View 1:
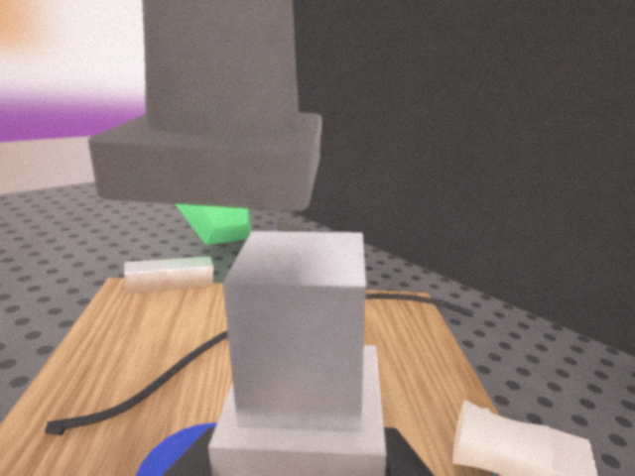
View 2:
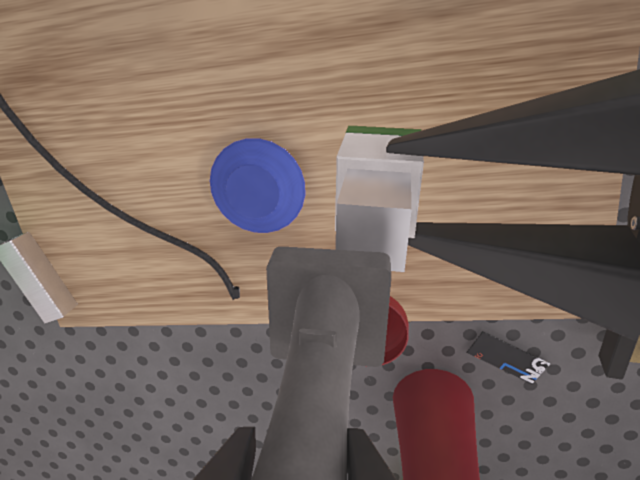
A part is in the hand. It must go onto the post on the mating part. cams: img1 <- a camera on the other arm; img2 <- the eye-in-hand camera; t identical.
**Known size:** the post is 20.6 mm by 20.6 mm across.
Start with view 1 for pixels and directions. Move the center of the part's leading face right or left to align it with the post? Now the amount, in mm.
right, 11.9 mm
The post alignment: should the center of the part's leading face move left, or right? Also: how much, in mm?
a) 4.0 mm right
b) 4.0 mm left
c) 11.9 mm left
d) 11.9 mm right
d
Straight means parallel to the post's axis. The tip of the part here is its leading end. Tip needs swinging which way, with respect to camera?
Toward the camera.
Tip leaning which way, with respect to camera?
Away from the camera.
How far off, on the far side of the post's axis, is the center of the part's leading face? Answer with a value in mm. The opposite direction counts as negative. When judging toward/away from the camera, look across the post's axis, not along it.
+12.7
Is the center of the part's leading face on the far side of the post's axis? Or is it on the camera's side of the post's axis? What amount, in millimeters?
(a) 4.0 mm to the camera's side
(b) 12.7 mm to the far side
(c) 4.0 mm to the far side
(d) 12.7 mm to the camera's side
b
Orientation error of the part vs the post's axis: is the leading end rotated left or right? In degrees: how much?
left, 2.6 degrees
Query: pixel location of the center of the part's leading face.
(225, 173)
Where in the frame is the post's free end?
(300, 255)
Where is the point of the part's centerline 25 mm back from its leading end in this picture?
(218, 18)
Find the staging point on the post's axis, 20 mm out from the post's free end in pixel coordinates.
(297, 132)
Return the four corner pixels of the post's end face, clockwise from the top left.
(251, 231), (362, 232), (365, 286), (222, 283)
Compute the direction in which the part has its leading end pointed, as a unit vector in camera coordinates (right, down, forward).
[-0.04, 0.91, 0.42]
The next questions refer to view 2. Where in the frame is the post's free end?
(371, 238)
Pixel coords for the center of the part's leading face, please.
(330, 298)
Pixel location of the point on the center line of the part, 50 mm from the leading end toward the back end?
(305, 451)
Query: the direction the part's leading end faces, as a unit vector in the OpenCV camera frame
[0.11, -0.44, 0.89]
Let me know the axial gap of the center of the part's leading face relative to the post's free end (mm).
11.1 mm
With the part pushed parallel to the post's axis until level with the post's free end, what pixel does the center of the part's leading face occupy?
(335, 276)
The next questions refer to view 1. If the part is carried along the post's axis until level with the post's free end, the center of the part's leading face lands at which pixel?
(230, 231)
